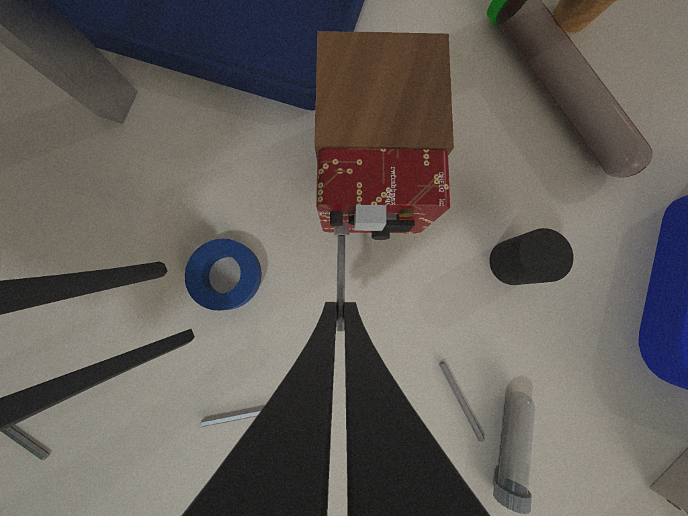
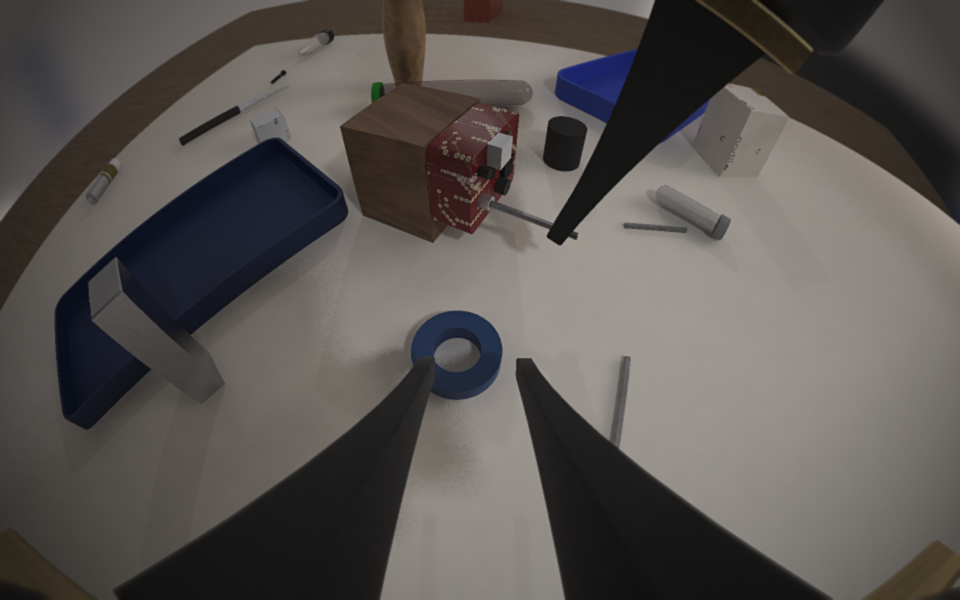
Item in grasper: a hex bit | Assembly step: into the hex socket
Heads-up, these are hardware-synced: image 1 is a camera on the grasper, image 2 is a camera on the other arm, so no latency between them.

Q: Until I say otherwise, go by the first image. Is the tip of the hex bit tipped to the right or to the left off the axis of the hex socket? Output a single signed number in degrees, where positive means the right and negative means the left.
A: 0.2

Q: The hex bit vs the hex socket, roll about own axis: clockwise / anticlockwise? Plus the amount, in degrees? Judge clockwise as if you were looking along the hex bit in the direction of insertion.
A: Unclear from this view: somewhere between 29.0 deg clockwise and 12.0 deg anticlockwise. A closer look or another angle would help.
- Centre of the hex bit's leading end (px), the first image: (341, 236)
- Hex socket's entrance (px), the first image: (341, 235)
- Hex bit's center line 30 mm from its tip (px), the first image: (340, 308)
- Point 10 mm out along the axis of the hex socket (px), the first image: (341, 259)
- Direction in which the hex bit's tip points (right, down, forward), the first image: [0.01, -0.99, 0.14]
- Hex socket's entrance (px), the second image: (491, 203)
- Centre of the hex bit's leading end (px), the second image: (491, 203)
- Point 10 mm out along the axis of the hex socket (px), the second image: (512, 211)
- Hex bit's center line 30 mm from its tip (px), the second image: (557, 228)
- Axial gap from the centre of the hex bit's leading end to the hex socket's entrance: 0.02 cm
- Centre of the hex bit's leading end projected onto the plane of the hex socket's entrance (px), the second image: (491, 203)
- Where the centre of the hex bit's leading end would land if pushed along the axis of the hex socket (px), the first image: (341, 235)
